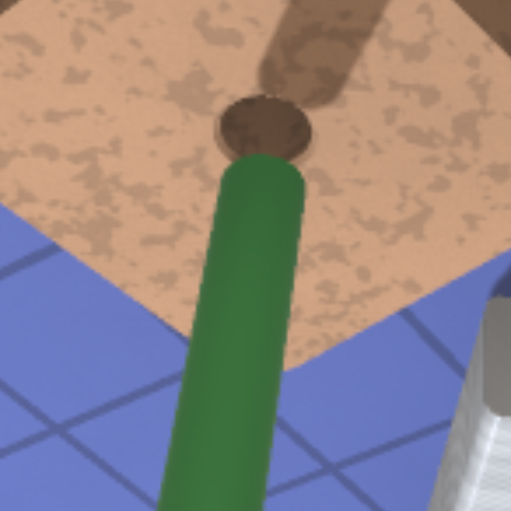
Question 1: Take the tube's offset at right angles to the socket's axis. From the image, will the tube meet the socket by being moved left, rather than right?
Yes

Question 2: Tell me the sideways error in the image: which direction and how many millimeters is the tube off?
Right, 1 mm
